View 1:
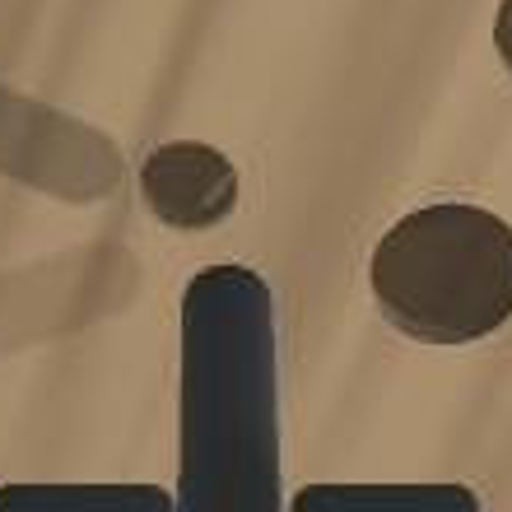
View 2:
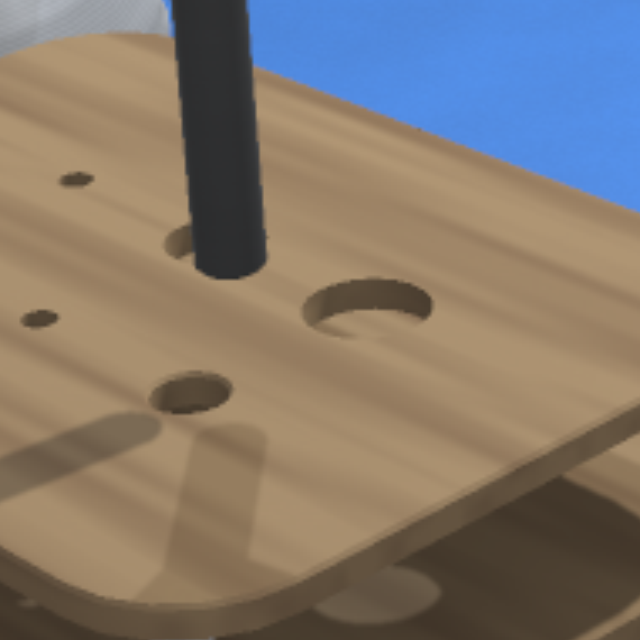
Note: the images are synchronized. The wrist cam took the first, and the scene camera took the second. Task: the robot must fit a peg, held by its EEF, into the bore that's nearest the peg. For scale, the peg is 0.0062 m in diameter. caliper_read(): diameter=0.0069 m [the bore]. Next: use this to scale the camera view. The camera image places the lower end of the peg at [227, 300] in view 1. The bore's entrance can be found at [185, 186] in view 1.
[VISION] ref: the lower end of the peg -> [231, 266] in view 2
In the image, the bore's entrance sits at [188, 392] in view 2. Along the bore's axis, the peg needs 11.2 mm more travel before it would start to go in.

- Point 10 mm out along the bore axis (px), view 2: [179, 287]
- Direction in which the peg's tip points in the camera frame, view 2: [0.07, 0.91, 0.41]

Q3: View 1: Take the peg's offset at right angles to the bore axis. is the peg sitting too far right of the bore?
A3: yes

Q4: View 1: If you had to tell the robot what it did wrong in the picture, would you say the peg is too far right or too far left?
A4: I'd say it's too far right.

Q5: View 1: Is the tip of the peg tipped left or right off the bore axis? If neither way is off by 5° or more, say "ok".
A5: ok

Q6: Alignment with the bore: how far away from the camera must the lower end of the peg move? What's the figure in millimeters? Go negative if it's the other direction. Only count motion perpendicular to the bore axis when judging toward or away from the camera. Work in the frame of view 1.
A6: -3

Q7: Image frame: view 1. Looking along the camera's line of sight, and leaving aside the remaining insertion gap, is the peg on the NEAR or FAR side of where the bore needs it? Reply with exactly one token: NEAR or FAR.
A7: FAR
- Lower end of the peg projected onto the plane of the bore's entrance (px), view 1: [226, 229]
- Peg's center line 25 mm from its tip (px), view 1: [229, 495]
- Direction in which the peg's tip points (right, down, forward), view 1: [-0.01, -0.44, 0.90]
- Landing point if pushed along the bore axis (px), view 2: [240, 383]

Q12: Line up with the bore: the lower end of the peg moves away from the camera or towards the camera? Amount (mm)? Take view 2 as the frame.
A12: Towards, 1 mm
